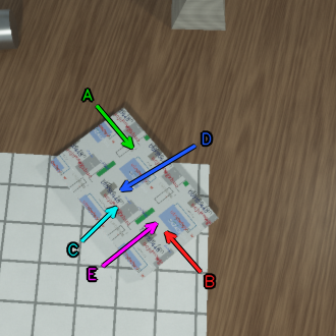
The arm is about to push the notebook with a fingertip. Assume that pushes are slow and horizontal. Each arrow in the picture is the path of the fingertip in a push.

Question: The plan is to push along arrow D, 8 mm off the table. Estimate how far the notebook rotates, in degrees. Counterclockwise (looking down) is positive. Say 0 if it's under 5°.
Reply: 20
